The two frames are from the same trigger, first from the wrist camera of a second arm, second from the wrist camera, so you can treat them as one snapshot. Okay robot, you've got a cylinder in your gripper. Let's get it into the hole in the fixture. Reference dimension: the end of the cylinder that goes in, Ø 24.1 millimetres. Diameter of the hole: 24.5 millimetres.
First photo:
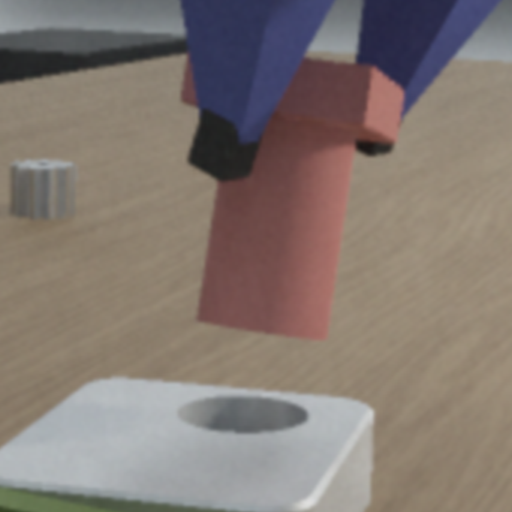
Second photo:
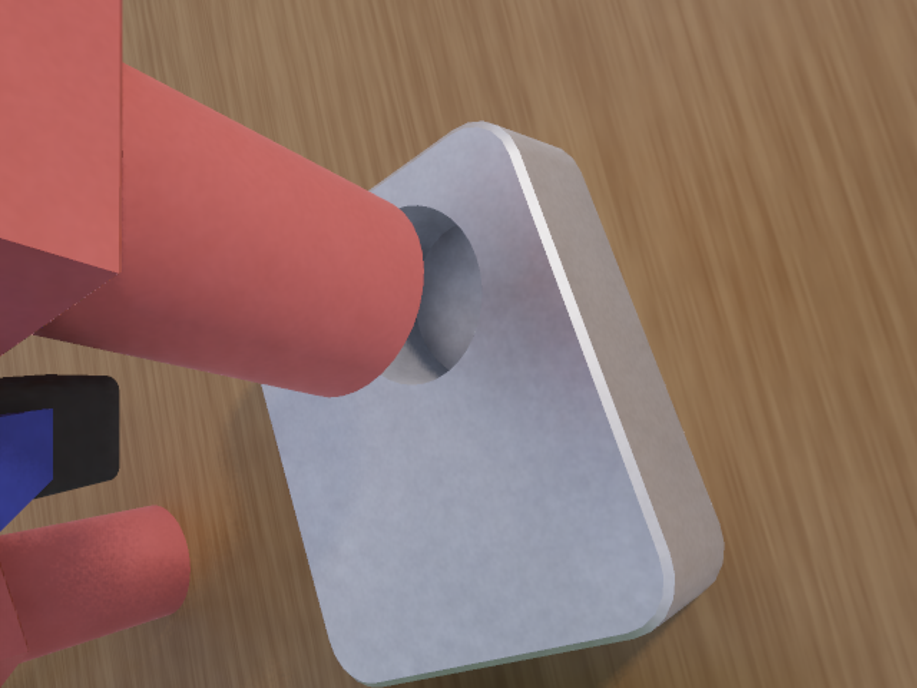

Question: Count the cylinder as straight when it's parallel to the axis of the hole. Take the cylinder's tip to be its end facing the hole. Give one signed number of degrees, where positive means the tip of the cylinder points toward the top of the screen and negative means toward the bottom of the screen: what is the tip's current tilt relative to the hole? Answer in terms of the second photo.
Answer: -12.8
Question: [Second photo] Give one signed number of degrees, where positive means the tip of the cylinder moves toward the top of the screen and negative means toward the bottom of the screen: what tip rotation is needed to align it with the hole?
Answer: 12.8
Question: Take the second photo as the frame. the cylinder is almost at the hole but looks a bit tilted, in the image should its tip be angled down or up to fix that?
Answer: its tip should be angled up.
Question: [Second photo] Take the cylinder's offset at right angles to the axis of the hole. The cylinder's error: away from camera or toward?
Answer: Toward the camera.
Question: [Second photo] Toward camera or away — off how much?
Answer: 4.2 mm toward the camera.
